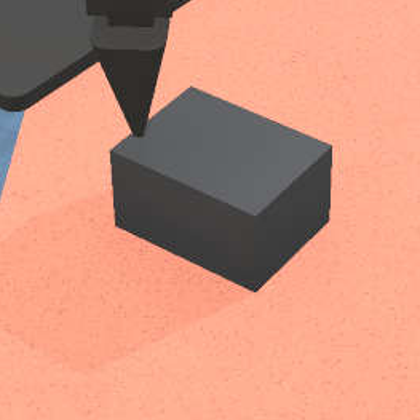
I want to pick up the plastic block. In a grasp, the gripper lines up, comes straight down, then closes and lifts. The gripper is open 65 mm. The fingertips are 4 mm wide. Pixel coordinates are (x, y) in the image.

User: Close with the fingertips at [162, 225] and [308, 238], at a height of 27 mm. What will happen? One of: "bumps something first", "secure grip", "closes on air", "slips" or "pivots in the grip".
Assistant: slips
